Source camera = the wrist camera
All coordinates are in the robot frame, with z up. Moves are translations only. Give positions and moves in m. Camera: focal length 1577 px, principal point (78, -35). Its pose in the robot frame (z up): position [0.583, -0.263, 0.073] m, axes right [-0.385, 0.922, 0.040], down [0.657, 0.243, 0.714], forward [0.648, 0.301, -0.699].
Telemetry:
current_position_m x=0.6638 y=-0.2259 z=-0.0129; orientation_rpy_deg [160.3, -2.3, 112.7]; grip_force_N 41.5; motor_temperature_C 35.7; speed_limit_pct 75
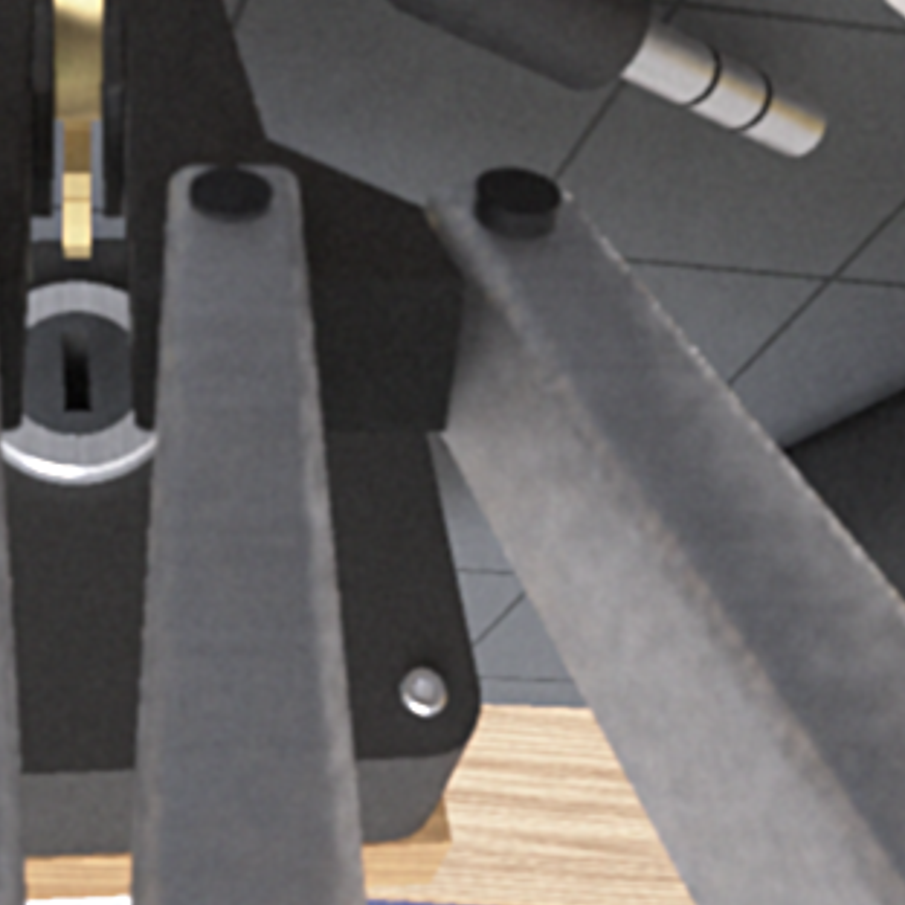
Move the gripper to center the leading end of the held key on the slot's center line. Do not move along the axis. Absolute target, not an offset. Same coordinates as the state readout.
x=0.6638 y=-0.2259 z=-0.0162
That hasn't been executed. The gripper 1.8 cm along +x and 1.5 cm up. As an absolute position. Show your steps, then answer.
Now at x=0.6638 y=-0.2259 z=-0.0129
Move by x=0.0180 y=0.0000 z=0.0150
x: 0.6638 + 0.0180 = 0.6818
y: -0.2259 + 0.0000 = -0.2259
z: -0.0129 + 0.0150 = 0.0021
Answer: x=0.6818 y=-0.2259 z=0.0021
